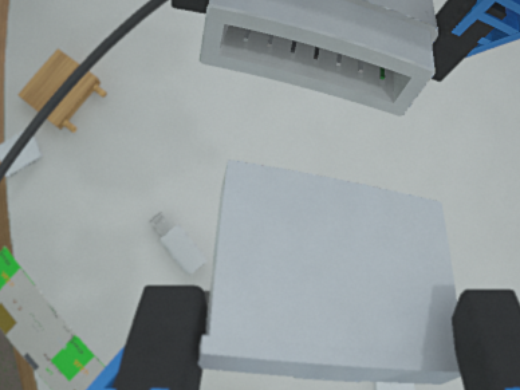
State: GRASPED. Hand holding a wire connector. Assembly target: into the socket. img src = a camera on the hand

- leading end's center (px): (334, 191)
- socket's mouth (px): (315, 63)
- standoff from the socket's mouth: 25.0 mm
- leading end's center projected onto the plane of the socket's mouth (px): (344, 75)
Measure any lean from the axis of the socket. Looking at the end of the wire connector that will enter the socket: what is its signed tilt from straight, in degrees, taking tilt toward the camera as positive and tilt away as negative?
-4.0°
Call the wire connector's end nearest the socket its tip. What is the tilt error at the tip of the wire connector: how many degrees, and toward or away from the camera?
4.0° away from the camera
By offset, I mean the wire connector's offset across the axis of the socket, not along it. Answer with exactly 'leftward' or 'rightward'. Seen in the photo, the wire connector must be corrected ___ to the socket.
leftward
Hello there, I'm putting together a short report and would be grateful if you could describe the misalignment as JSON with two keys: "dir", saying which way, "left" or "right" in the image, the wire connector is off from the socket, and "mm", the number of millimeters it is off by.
{"dir": "right", "mm": 5.3}
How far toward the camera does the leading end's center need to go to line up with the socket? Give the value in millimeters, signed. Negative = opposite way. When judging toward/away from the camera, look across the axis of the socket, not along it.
2.3
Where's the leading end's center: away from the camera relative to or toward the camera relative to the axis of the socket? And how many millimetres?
2.3 mm away
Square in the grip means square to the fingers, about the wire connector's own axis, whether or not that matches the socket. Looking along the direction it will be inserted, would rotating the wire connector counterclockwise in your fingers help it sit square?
Yes
